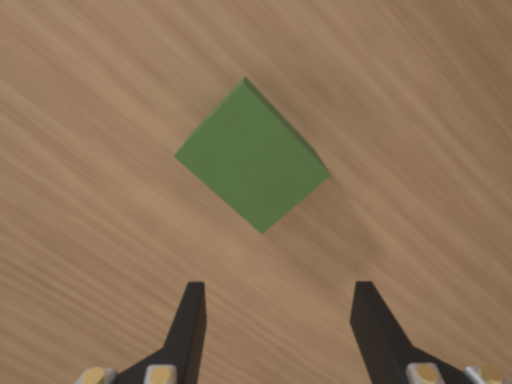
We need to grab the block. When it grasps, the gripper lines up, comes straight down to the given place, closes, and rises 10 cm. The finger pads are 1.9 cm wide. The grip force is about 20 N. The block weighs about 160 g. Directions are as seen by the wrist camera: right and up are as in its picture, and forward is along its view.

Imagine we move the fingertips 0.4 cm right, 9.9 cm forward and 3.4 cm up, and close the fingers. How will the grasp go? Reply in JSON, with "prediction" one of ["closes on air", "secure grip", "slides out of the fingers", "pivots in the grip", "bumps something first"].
{"prediction": "bumps something first"}
